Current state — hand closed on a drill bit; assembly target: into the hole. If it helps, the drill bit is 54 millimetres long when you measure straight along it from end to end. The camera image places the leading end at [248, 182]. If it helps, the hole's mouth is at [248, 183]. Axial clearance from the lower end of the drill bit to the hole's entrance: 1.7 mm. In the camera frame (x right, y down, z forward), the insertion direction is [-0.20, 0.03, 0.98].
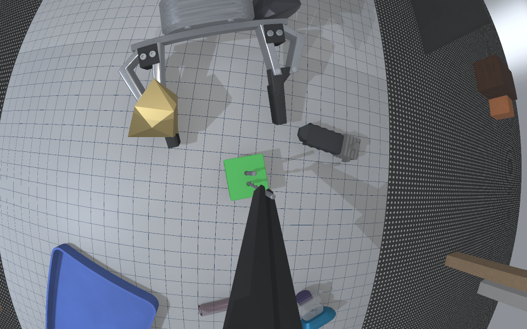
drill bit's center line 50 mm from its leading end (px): [271, 195]
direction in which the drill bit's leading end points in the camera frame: [-0.34, -0.09, 0.93]
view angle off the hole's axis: 8°
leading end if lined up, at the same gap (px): [248, 184]
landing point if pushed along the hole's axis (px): [248, 182]
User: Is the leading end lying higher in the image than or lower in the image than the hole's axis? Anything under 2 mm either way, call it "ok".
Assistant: ok
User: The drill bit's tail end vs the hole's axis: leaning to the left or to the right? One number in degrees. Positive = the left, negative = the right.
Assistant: -9
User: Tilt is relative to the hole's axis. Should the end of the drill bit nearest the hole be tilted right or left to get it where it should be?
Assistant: right
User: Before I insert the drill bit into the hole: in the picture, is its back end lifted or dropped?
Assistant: Dropped
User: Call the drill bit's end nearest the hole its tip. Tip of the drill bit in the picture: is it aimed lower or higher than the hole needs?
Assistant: higher
